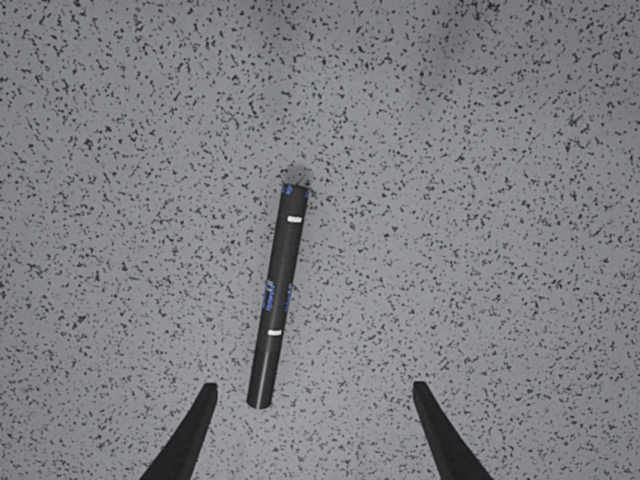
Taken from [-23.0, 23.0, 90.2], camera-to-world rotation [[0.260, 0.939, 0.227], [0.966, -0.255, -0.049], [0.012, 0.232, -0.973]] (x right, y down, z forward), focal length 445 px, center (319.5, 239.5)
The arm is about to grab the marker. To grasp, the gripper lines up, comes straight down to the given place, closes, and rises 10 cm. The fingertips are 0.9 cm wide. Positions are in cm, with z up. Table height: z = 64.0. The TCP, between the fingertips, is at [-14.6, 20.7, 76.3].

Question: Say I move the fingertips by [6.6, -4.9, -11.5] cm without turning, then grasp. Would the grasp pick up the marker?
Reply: Yes

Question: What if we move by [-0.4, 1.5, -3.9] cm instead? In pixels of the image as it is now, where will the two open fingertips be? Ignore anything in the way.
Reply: [267, 324] and [424, 323]

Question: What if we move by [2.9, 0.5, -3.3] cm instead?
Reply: [266, 404] and [422, 402]

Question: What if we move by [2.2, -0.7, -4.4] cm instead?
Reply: [238, 382] and [387, 381]

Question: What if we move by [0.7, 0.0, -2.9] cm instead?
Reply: [238, 366] and [401, 365]

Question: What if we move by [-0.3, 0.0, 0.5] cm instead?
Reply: [212, 393] and [414, 392]

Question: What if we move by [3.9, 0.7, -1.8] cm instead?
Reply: [273, 443] and [439, 442]
